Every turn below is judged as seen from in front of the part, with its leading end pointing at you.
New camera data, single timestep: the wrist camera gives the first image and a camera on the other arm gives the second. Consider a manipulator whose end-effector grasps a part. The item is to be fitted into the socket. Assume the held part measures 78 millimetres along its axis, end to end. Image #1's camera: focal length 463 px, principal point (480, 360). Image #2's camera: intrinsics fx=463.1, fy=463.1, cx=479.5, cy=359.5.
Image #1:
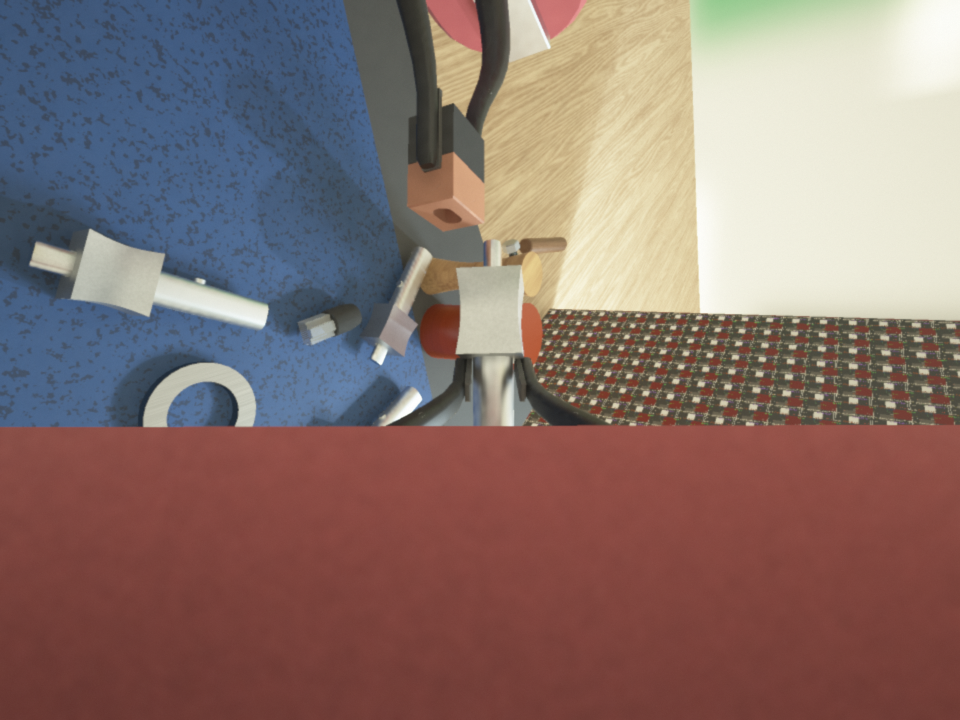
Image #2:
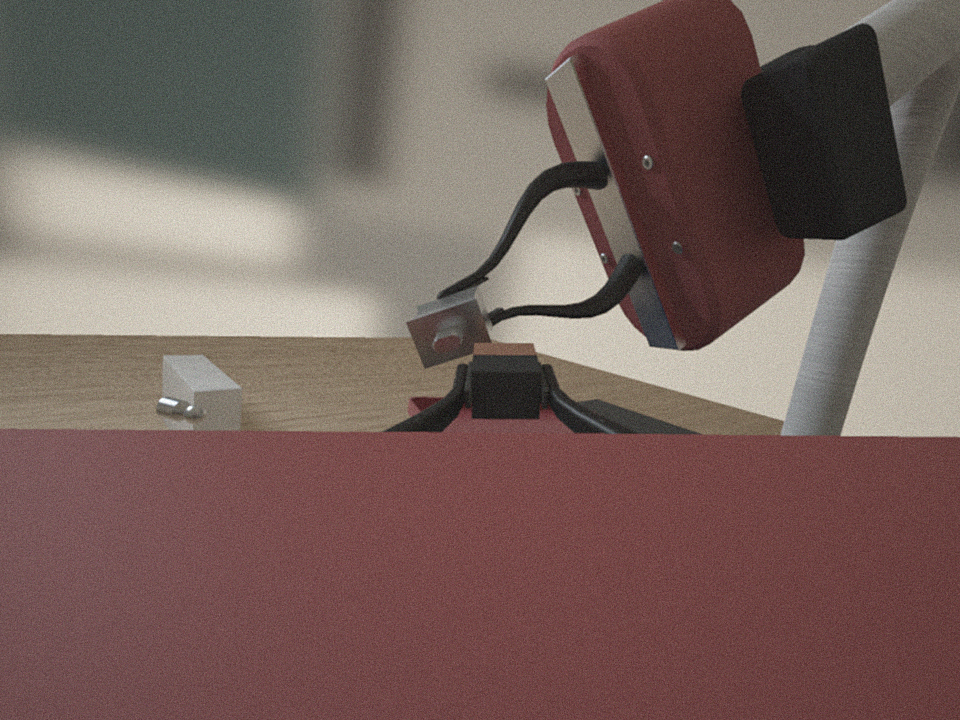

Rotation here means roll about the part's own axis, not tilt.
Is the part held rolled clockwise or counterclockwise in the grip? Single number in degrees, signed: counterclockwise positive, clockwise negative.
-7
